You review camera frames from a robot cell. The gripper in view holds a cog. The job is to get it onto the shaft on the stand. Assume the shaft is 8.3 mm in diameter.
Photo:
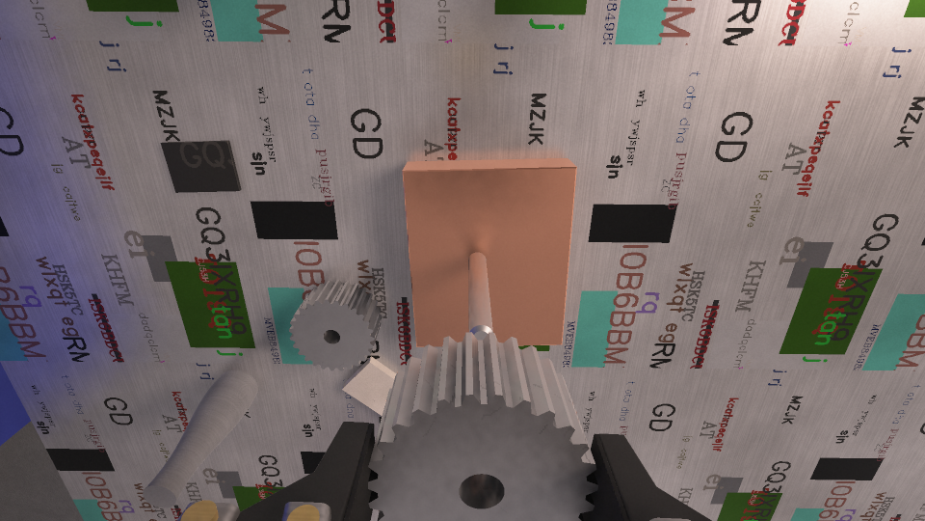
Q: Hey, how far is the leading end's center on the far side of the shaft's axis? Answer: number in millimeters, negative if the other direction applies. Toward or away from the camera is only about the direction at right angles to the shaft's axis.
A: -9
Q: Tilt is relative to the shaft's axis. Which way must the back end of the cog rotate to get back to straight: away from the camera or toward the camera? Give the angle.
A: Away from the camera, 5°
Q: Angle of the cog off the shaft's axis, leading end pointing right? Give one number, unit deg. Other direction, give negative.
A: 0
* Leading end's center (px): (478, 413)
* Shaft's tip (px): (481, 337)
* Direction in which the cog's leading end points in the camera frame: [0.01, -0.33, 0.94]
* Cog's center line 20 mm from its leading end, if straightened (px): (481, 489)
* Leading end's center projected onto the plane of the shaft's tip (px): (475, 314)
